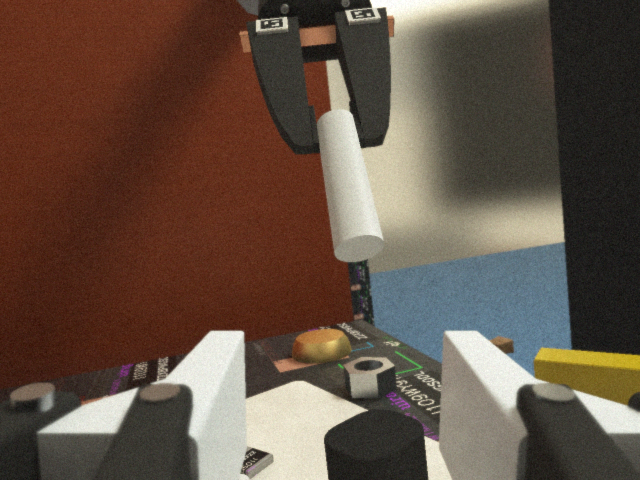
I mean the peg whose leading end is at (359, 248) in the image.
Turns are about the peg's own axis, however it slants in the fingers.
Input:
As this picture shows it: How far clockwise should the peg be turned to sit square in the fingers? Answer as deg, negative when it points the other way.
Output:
14

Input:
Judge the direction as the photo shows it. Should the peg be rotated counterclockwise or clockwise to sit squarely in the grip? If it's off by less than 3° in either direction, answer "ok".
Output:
clockwise

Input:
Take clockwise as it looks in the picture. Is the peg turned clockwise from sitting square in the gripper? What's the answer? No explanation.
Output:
no

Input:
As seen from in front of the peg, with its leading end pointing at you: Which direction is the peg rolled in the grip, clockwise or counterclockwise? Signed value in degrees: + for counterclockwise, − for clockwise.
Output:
14
